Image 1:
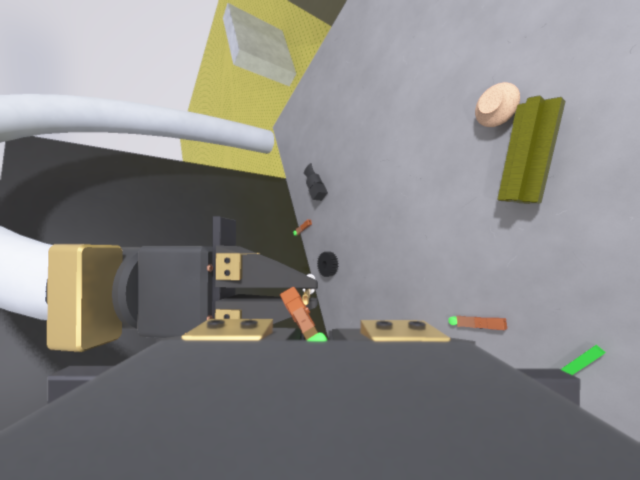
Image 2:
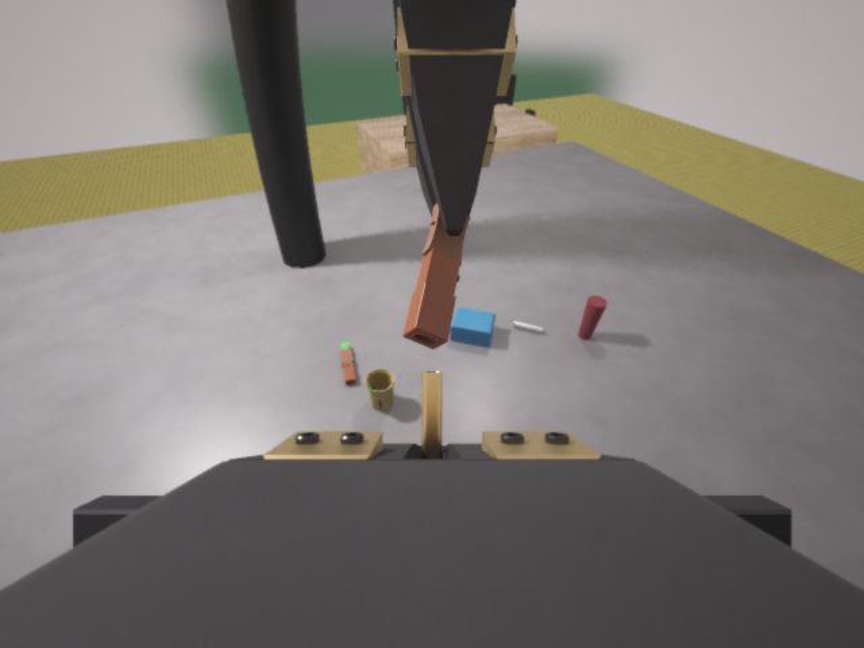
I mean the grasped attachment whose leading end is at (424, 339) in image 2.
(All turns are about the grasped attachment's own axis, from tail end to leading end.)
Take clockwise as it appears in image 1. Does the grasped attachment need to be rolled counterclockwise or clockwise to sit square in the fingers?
clockwise
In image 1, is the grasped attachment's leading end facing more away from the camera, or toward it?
away
